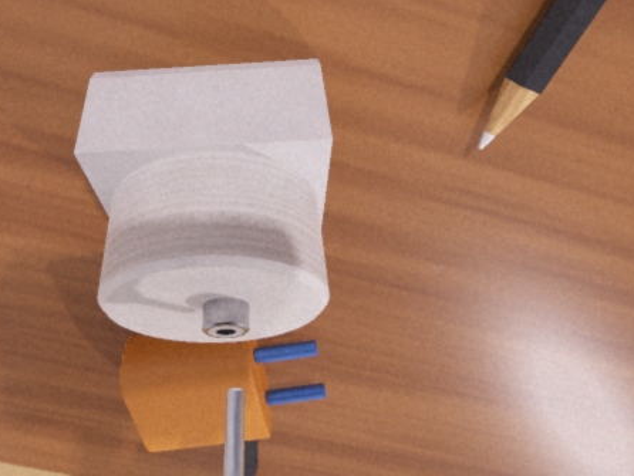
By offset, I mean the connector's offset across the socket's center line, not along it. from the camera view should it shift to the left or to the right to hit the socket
to the left

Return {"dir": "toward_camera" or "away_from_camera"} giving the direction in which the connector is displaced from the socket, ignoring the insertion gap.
{"dir": "away_from_camera"}

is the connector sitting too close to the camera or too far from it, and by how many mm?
too far from the camera, 10.7 mm

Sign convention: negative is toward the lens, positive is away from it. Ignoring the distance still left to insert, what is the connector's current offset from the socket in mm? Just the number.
10.7

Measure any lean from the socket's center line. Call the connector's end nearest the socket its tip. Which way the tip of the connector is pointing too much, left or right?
It points too much to the right.
